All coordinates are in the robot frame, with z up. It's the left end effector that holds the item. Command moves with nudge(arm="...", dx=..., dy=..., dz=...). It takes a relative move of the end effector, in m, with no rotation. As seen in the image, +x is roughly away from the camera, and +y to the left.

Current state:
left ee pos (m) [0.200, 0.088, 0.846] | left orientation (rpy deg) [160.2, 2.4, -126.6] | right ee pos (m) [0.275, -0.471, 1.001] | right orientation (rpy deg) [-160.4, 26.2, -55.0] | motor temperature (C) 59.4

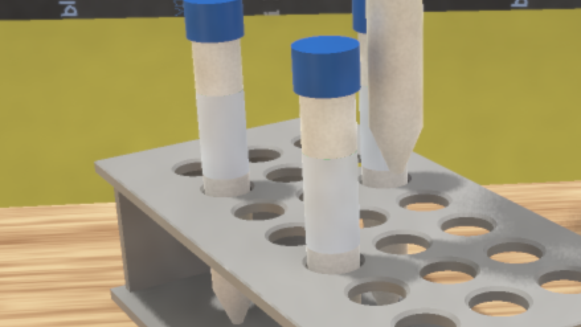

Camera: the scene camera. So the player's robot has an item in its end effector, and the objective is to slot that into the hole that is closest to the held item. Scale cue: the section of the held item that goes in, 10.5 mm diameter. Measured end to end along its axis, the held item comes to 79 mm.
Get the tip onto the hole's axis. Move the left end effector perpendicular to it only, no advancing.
nudge(arm="left", dx=0.001, dy=-0.001, dz=0.000)
